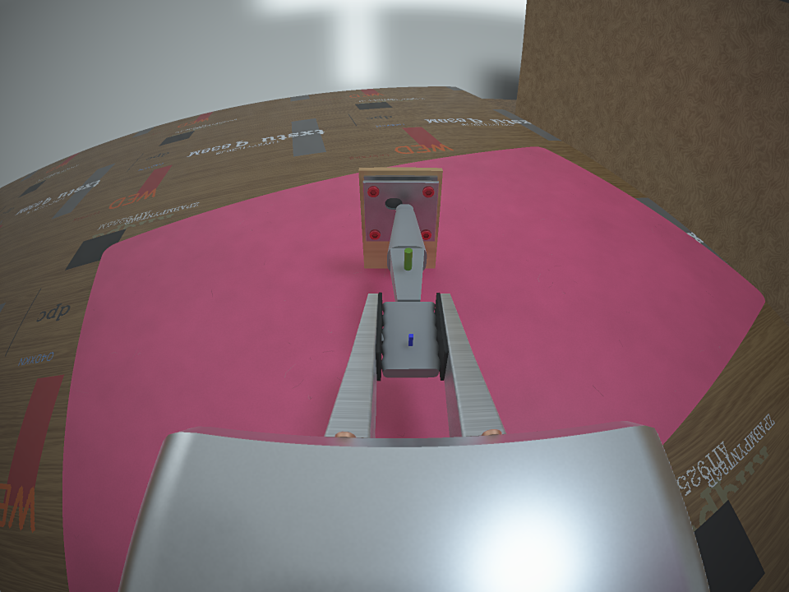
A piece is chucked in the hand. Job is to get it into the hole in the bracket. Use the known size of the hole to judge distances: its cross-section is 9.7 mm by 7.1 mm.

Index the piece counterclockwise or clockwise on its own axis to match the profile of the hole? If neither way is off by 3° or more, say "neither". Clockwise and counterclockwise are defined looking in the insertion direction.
neither
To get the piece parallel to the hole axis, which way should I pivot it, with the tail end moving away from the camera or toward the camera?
Toward
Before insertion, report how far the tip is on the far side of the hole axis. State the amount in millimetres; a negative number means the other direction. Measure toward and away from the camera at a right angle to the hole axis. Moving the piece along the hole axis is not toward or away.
0.3
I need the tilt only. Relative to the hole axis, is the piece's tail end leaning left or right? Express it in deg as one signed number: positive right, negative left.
0
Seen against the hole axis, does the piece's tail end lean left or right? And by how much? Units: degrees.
0°
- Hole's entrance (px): (393,203)
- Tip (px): (404,209)
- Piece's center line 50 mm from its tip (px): (407,273)
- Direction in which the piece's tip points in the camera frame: [0.00, -0.74, 0.68]
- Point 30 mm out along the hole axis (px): (393,232)
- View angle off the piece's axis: 34°
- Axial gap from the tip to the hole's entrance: 6.0 mm
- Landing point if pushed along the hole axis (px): (404,204)
